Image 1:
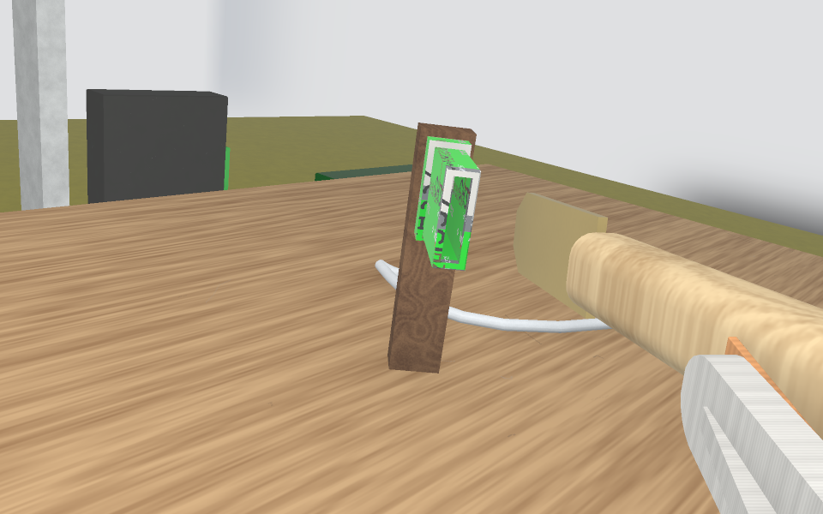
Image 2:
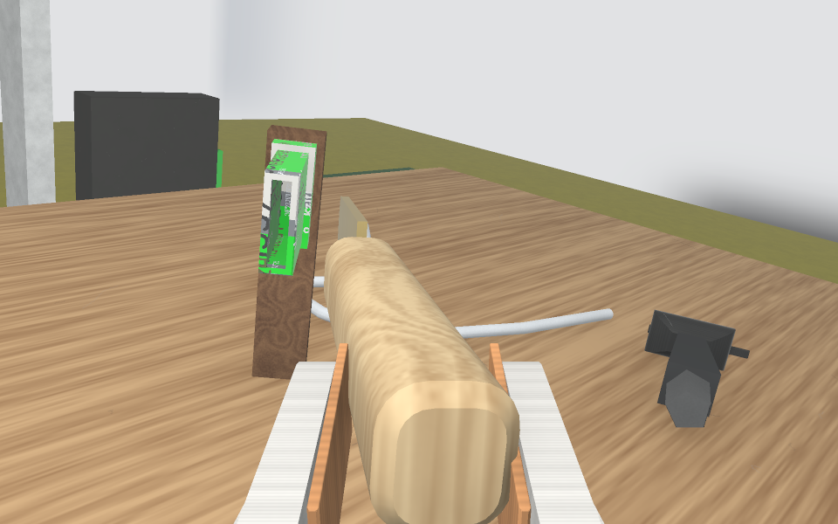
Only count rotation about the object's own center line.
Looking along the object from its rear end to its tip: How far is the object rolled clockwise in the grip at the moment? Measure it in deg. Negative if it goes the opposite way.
4.5
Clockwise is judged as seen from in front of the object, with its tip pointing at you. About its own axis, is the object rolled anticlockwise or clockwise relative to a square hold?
Anticlockwise
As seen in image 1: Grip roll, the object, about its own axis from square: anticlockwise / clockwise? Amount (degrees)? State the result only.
4.5 deg clockwise
